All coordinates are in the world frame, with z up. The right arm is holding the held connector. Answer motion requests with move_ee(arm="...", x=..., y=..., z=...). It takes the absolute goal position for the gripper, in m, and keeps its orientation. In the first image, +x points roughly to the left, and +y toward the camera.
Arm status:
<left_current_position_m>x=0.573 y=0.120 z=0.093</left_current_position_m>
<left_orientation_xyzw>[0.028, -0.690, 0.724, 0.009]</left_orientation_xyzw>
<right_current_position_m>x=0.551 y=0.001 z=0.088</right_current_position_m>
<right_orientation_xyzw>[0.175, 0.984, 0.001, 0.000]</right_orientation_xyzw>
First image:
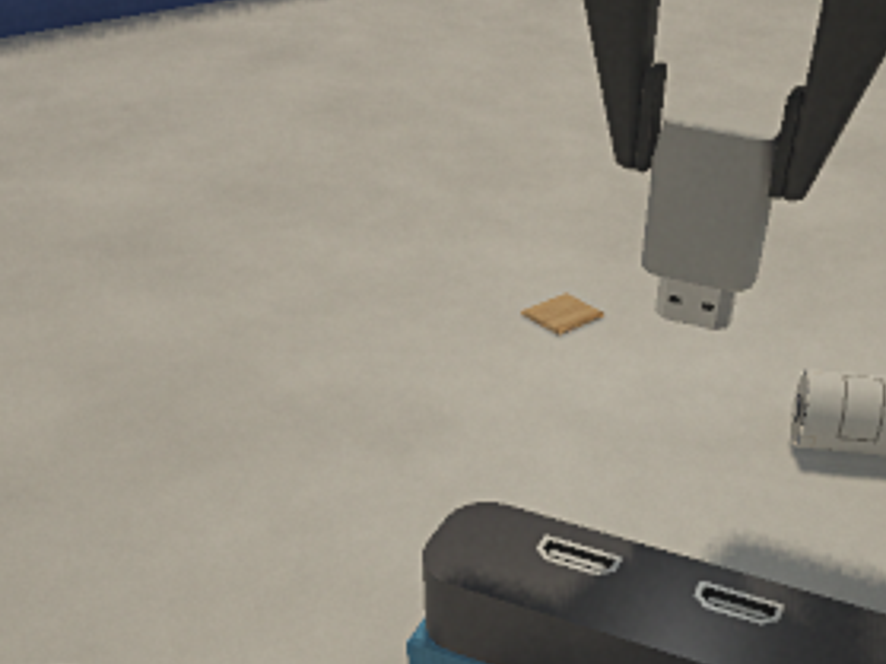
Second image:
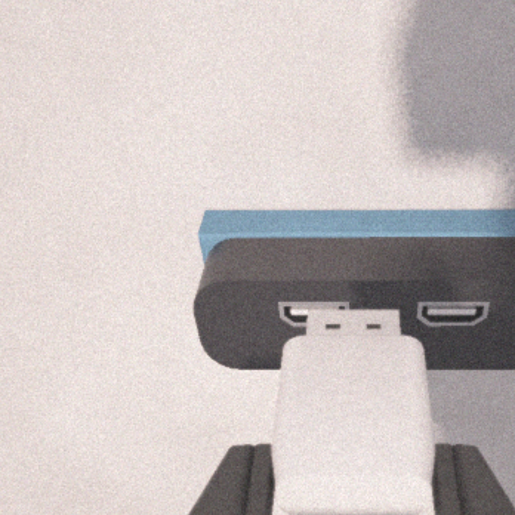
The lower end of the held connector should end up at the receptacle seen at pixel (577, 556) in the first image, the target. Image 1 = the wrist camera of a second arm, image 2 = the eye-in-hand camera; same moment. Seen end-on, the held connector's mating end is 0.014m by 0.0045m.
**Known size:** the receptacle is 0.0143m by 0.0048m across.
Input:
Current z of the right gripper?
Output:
0.088 m
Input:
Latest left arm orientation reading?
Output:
[0.028, -0.690, 0.724, 0.009]
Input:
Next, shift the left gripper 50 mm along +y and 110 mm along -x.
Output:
move_ee(arm="left", x=0.463, y=0.170, z=0.093)
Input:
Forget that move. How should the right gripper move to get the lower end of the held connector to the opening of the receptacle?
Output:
move_ee(arm="right", x=0.569, y=0.024, z=0.049)
